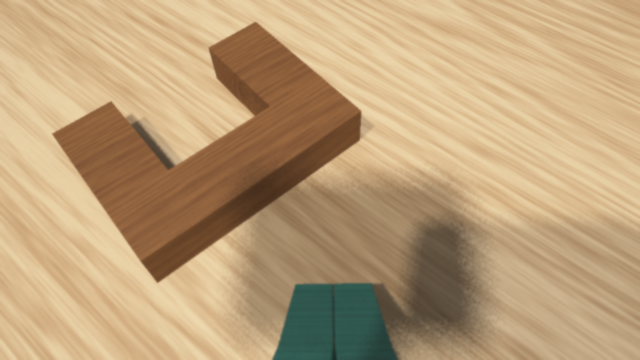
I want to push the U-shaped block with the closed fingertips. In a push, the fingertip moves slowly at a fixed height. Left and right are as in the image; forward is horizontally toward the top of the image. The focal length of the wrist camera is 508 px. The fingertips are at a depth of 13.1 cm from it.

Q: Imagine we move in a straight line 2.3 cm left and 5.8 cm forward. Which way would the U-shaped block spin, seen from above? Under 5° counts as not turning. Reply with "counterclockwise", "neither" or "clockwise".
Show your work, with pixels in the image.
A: The push goes from (333, 305) to (260, 132).
In the image, it goes mostly up.
The center of mass is at (220, 145).
The push's line passes right of the center of mass.
Pushing up, right of the center of mass, turns it counterclockwise.
Answer: counterclockwise

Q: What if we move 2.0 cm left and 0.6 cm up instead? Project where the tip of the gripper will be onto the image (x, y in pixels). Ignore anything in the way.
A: (251, 297)

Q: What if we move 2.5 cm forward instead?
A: (332, 220)
